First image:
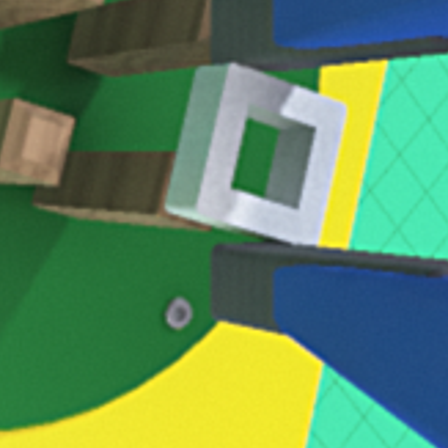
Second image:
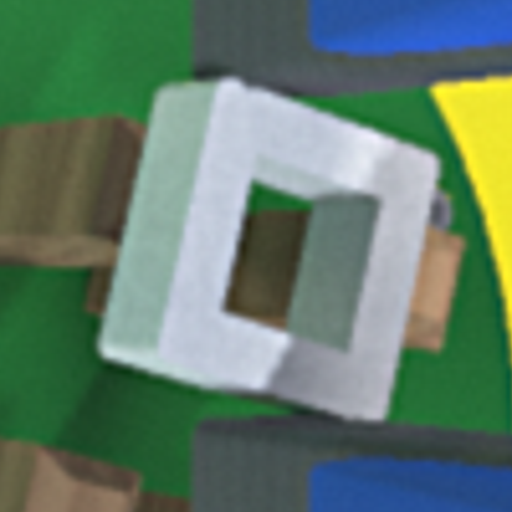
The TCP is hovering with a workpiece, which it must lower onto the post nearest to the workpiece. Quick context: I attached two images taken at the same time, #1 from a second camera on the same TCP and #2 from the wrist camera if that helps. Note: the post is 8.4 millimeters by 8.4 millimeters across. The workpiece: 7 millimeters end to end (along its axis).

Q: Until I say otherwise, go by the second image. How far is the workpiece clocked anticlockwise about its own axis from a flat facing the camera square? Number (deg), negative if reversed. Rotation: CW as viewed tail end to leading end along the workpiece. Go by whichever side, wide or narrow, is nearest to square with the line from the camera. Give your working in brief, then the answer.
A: Across its leading end, its midline runs from [207, 388] to [266, 123]
Square to the camera, that would run from [237, 392] to [236, 117]
So it's rolled about 16° clockwise
Answer: -16
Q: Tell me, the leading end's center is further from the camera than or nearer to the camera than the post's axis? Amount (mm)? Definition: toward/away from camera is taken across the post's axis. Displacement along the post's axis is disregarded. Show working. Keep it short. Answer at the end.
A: The second image: leading end at [237, 254], post at [168, 190]
The first image: leading end at [238, 157], post at [199, 191]
Let g be the gap along the axis, d the offset away from the second image's camera, and s the offset downward in the second image
s ≈ 4.3 mm
In the second image it looks 4.1 mm out along the axis: 0.58 g + 0.82 d - 0.02 s = 4.1
In the first image it looks 4.4 mm out along the axis: 0.58 g - 0.81 d - 0.06 s = 4.4
Solving: g = 7.6 mm, d = -0.3 mm
Answer: nearer, 0.3 mm
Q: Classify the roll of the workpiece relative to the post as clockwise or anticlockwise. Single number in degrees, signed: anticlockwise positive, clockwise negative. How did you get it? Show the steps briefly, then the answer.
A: Across its leading end, its midline runs from [207, 388] to [266, 123]
Matched to the post, that would run from [207, 388] to [266, 123]
So it's rolled about 0°
Answer: 0
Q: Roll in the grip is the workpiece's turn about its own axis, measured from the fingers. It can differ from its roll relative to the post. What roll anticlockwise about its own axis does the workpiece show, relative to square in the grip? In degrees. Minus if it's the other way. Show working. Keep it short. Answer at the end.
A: Across its leading end, its midline runs from [207, 388] to [266, 123]
Square in the fingers, that would run from [237, 392] to [236, 117]
So it's rolled about 15° clockwise
Answer: -15
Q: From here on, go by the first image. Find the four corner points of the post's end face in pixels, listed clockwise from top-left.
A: [188, 167], [219, 177], [211, 215], [179, 205]
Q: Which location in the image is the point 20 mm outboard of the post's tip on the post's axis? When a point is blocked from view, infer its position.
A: [307, 196]
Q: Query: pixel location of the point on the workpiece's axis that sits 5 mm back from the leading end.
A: [265, 157]
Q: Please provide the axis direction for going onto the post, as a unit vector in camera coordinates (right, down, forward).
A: [-0.40, 0.00, 0.91]
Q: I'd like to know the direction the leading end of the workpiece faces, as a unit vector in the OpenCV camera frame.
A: [-0.40, 0.00, 0.91]
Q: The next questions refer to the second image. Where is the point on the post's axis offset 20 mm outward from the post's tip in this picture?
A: [369, 181]
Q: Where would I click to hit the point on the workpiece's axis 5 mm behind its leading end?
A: [287, 254]
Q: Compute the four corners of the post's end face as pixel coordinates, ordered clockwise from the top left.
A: [147, 145], [205, 166], [189, 235], [130, 215]
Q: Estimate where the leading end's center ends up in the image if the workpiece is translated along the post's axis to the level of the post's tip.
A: [166, 254]
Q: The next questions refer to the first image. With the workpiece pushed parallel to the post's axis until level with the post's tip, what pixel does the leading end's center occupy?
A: [200, 157]
